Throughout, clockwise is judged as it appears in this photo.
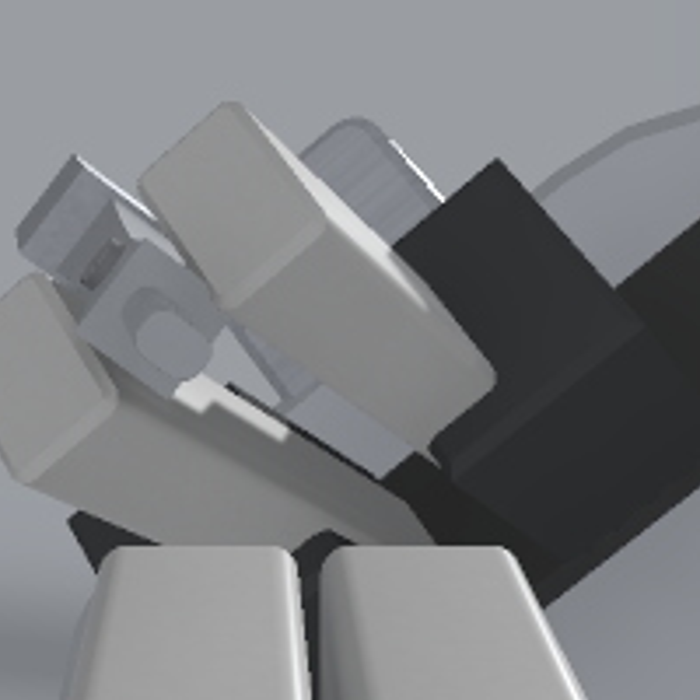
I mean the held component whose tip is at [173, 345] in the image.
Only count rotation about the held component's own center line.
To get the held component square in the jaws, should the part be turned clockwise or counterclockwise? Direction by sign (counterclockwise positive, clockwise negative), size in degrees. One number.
-10
